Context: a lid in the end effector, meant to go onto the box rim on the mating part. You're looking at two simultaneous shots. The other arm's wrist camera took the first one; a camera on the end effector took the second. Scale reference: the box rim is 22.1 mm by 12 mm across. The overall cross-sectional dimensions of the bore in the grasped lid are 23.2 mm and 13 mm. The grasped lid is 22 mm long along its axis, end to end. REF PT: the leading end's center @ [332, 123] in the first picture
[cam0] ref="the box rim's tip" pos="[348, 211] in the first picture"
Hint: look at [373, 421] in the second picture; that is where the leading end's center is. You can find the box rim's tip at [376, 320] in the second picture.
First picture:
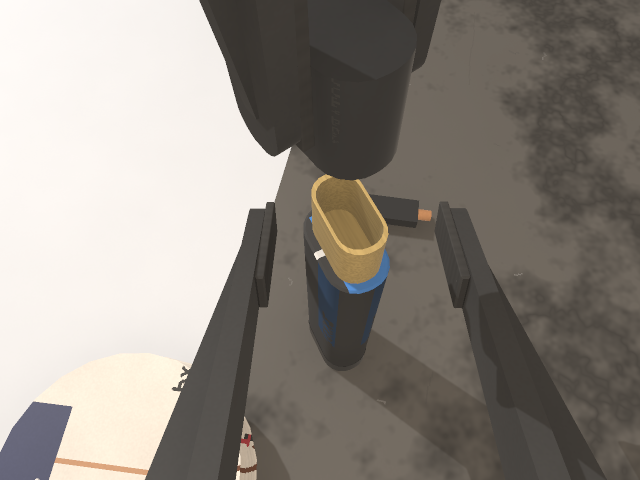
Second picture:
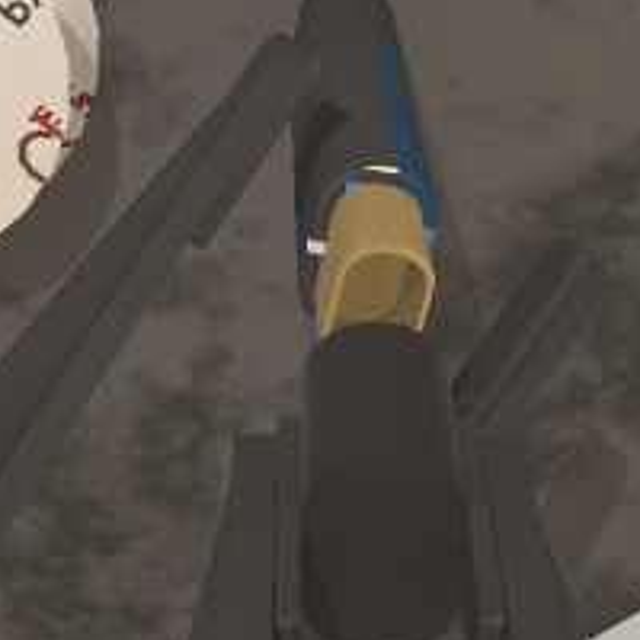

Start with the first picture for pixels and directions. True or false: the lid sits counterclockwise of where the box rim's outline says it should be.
True.

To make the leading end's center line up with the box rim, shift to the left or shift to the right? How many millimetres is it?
right, 4.3 mm

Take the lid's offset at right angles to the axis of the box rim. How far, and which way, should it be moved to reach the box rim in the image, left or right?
4.3 mm right

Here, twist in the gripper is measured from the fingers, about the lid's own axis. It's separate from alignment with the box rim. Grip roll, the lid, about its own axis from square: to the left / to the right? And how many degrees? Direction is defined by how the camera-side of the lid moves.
0°

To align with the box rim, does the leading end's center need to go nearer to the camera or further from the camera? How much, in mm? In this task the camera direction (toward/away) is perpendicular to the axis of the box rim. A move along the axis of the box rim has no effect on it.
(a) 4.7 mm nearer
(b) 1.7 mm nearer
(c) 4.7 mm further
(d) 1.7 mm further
b

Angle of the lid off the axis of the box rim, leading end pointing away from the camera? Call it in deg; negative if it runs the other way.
1

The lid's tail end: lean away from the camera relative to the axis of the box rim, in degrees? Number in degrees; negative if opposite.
-1
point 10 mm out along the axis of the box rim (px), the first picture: [351, 186]
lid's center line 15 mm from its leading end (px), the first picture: [332, 57]
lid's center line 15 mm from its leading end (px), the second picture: [379, 511]
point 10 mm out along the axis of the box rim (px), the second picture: [381, 365]
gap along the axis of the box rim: 26.7 mm
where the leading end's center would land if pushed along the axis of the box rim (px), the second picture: [359, 292]
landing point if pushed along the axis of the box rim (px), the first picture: [329, 203]

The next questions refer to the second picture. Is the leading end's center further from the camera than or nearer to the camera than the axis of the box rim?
nearer
